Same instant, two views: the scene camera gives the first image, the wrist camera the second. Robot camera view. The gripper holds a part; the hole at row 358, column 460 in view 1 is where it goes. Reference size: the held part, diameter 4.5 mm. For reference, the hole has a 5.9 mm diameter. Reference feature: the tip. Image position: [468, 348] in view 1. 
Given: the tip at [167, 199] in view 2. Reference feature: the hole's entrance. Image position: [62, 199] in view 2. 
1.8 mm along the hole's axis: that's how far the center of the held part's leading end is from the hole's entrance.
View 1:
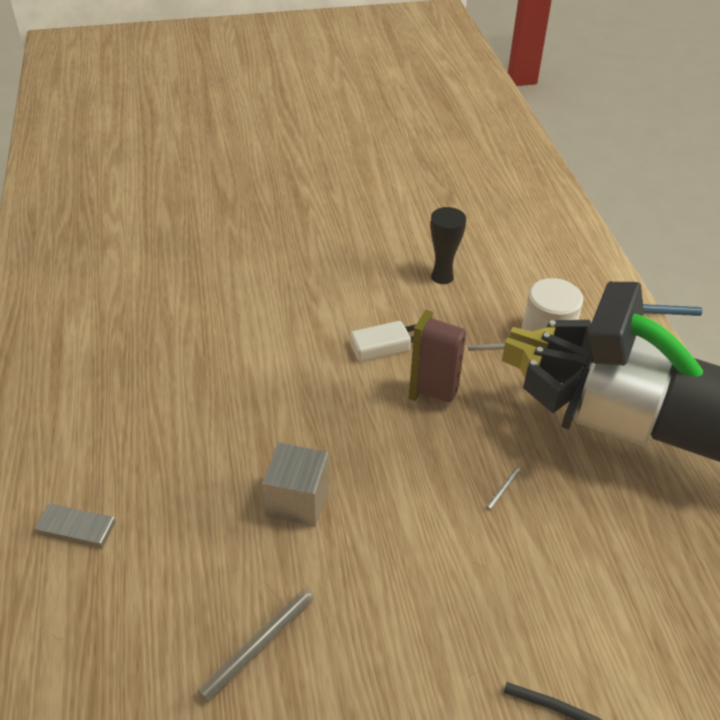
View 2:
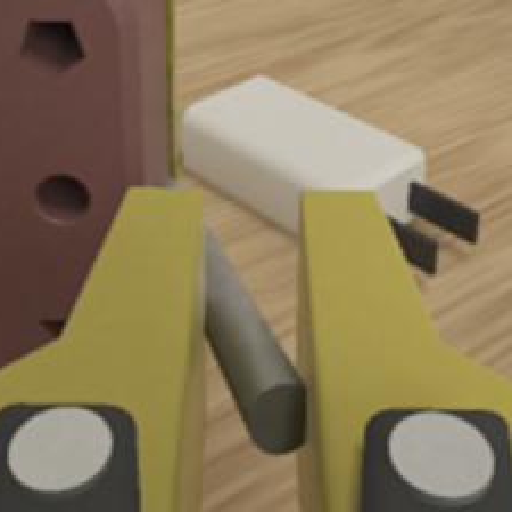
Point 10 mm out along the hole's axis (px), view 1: [472, 362]
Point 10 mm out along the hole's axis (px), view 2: [42, 257]
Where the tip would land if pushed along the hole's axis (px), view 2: [169, 189]
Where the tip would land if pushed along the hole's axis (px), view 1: [466, 347]
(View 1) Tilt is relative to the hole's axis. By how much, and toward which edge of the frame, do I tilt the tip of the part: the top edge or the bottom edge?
21° toward the top edge
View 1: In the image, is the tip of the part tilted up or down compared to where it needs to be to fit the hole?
down
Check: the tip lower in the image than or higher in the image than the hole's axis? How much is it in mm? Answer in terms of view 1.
Higher, 9.4 mm
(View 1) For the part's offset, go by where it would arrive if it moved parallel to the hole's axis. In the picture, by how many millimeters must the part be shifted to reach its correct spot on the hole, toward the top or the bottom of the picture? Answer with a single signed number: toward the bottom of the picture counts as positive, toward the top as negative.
+9.4 mm
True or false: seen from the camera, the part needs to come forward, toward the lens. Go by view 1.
True
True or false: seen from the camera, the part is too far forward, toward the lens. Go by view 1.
False
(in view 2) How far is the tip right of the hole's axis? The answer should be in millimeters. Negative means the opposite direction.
11.0
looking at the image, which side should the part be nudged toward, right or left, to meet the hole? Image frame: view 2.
left
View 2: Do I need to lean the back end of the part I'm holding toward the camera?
No.
